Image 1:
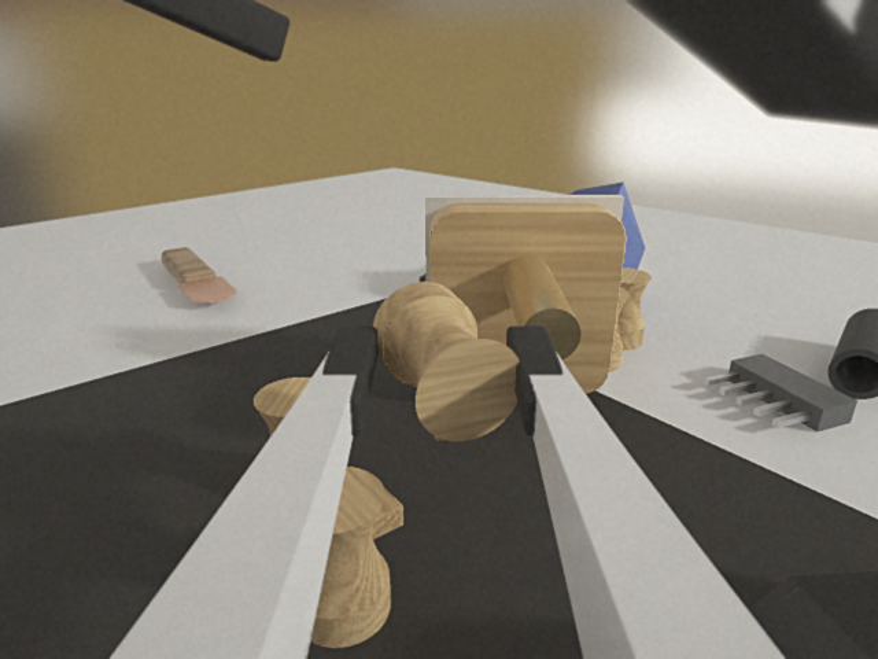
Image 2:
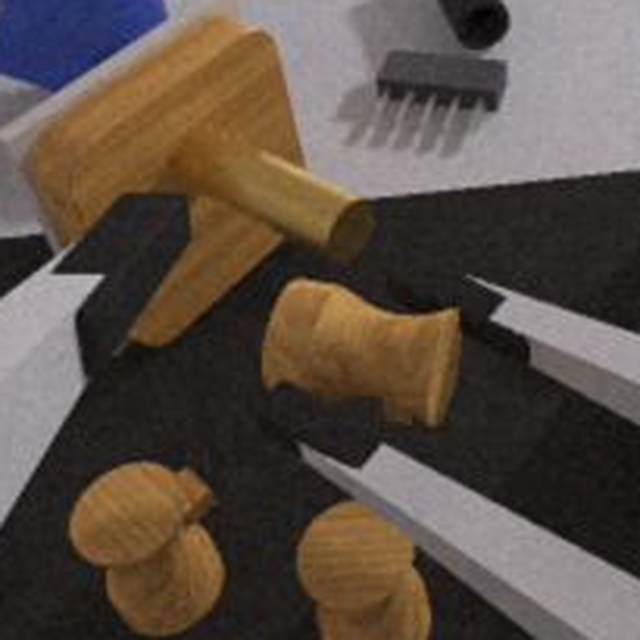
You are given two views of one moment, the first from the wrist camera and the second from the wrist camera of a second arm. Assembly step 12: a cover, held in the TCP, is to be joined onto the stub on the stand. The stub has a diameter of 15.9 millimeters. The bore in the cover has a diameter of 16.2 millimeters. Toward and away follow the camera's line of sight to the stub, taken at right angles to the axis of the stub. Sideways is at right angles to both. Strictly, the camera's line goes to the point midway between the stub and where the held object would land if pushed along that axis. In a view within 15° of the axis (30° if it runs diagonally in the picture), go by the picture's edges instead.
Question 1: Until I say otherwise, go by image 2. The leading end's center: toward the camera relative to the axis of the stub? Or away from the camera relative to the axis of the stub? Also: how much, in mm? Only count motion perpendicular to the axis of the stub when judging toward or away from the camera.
25 mm toward

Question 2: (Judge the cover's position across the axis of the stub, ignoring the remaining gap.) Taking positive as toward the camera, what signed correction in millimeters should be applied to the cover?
-25 mm

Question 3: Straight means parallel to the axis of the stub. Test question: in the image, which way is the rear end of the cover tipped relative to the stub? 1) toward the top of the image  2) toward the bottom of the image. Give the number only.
1

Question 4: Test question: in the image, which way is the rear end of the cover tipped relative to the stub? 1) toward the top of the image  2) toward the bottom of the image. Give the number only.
1

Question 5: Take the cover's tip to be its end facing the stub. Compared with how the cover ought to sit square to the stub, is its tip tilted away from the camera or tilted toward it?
Toward it

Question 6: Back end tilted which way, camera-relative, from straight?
Away from the camera.
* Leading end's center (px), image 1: (418, 326)
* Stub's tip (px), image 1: (551, 336)
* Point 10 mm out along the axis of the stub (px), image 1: (557, 352)
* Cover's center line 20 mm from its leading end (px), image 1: (449, 364)
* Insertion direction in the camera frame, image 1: [0.00, -0.40, 0.92]
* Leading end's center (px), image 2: (287, 337)
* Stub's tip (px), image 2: (351, 231)
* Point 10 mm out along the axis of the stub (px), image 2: (386, 248)
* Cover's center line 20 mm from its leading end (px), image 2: (386, 355)
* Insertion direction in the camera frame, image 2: [-0.83, -0.36, 0.42]
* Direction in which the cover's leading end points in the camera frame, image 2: [-0.97, -0.15, 0.18]
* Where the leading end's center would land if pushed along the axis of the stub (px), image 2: (233, 306)
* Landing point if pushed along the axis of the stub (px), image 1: (420, 304)
